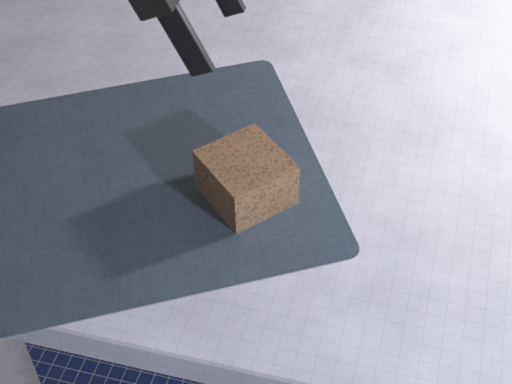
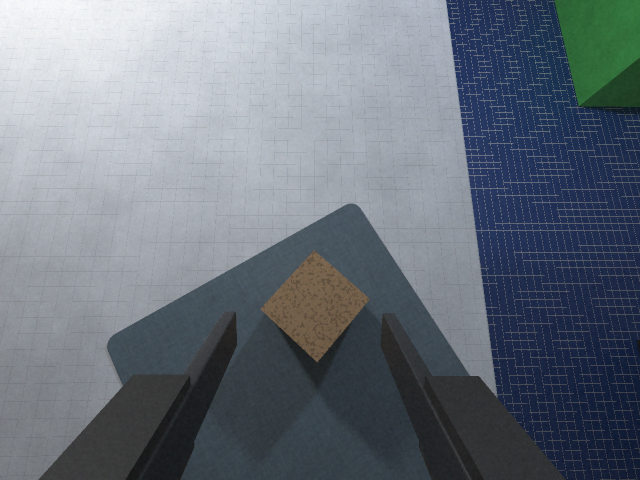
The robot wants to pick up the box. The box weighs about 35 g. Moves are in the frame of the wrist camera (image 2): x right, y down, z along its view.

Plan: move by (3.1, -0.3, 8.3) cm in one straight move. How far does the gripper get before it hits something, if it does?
All the way

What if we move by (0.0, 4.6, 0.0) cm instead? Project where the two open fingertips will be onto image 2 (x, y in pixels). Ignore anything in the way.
(237, 432) and (381, 432)

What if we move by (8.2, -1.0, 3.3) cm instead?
(400, 293) and (517, 294)

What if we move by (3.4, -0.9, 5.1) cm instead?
(314, 290) and (420, 291)

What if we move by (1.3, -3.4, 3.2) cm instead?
(275, 249) and (393, 251)
